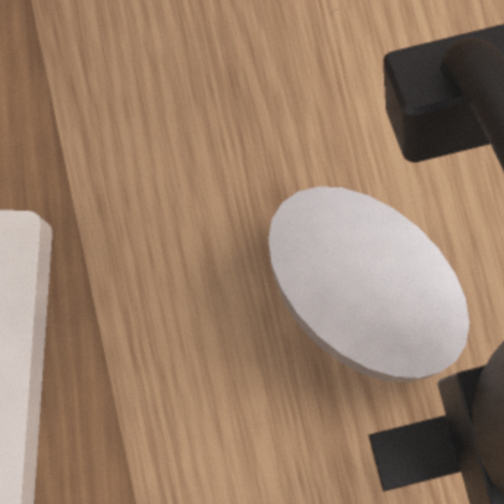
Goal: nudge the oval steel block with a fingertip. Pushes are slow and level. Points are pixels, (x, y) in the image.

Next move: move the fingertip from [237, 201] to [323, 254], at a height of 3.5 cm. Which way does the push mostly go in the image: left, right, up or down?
right

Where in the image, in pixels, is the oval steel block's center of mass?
[365, 287]

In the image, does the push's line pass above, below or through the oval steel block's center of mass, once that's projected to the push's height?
Through it

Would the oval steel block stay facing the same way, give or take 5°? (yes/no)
yes
